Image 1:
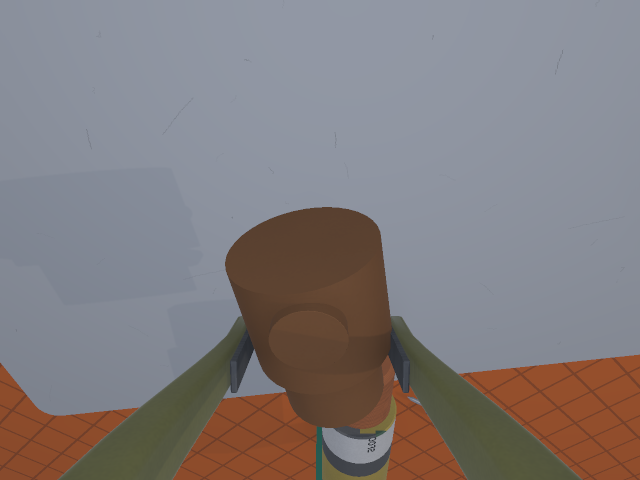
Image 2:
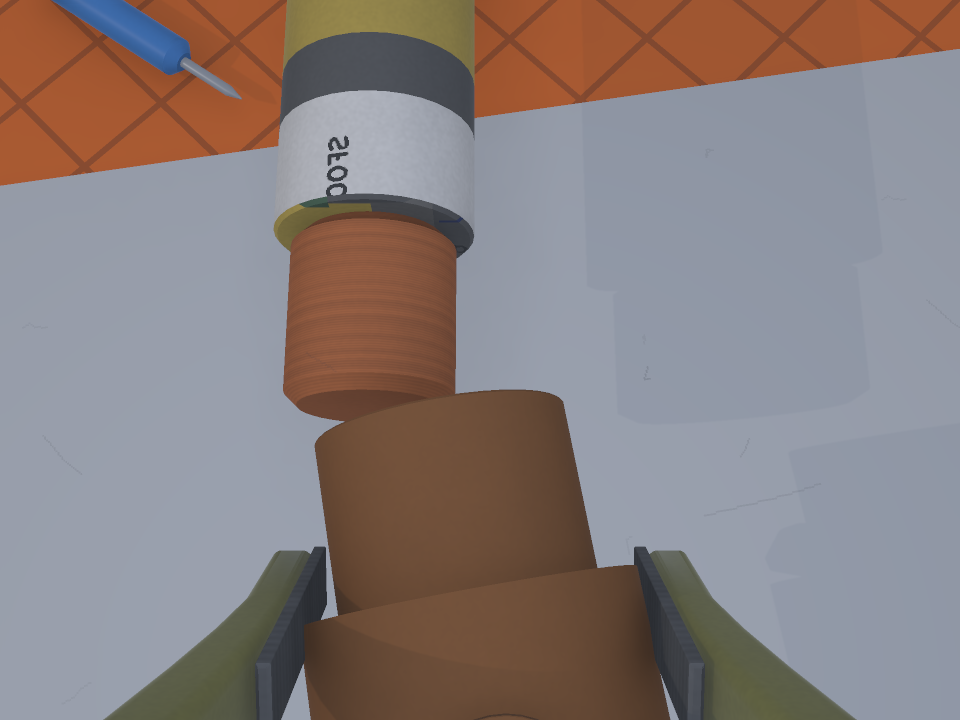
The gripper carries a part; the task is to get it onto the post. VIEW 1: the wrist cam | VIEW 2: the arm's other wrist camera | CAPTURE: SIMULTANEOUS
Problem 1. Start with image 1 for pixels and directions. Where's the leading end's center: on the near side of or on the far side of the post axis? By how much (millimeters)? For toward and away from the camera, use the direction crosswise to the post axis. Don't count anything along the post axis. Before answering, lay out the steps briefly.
Image 1: leading end at (335, 384), post at (362, 359)
Image 2: leading end at (439, 425), post at (369, 407)
Let g be the gap along the axis, d the offset away from image 1's camera, and s the offset to the right in image 1
s ≈ -9.3 mm
In image 1 it looks -9.3 mm out along the axis: 0.68 g + 0.74 d + 0.03 s = -9.3
In image 2 it looks 2.1 mm out along the axis: 0.97 g + 0.23 d = 2.1
Solving: g = 6.5 mm, d = -18.1 mm
Answer: 18.1 mm to the near side
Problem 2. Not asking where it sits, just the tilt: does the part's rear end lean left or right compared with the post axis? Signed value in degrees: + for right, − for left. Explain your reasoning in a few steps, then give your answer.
Leading end at (335, 384)
50 mm back along its center line: (307, 265)
If it were straight, that would be at (338, 264)
The difference has a component of 31.7 px left
At about 3.58 px/mm, that's 31.7 / 3.58 = 8.9 mm
Its rear end leans asin(8.9 / 50) = 10° that way, so its leading end points right
Answer: -10
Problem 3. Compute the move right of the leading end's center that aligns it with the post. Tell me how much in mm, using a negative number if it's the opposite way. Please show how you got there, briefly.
Leading end at (335, 384), post at (362, 359)
Gap along the axis ≈ 6.5 mm
Pushed straight on, it lands at (335, 396)
Its miss has a component of 25.5 px left
Scale that way ≈ 2.74 px/mm
Offset = 25.5 / 2.74 = 9.3 mm
Answer: 9.3
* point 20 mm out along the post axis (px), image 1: (365, 320)
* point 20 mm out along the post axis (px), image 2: (365, 543)
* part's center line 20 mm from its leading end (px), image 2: (466, 578)
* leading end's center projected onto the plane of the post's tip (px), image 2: (440, 377)
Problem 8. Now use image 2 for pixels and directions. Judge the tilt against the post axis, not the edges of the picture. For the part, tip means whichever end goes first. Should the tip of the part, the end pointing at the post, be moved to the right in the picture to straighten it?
Yes
